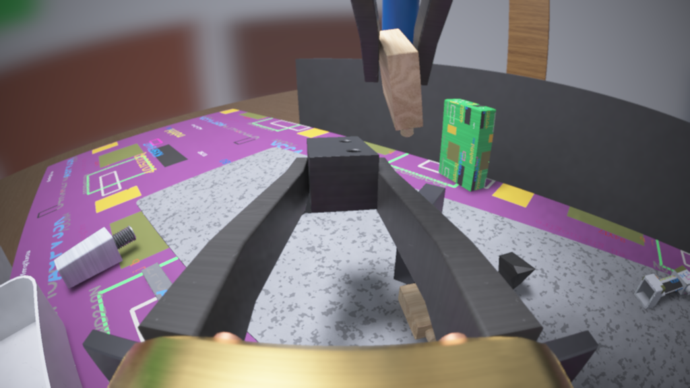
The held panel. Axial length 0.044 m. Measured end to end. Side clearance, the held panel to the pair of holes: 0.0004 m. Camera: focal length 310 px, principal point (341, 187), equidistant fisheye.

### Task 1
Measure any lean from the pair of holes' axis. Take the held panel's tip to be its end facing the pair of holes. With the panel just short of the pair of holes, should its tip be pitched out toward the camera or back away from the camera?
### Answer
Out toward the camera
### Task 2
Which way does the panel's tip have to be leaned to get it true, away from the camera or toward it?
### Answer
Toward
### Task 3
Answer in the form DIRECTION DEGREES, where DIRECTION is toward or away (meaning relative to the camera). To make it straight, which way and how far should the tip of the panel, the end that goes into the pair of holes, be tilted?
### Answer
toward 24
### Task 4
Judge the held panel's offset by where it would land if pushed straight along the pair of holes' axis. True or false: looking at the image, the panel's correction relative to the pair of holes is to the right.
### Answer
False
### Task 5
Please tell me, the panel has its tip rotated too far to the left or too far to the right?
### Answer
Too far to the right.
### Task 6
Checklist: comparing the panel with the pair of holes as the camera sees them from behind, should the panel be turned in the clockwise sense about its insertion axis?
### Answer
No
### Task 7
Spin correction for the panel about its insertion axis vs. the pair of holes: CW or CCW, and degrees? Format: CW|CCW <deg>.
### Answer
CCW 9
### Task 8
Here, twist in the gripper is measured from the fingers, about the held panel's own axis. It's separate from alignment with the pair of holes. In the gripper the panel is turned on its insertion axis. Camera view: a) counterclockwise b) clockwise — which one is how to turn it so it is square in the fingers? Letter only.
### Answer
b
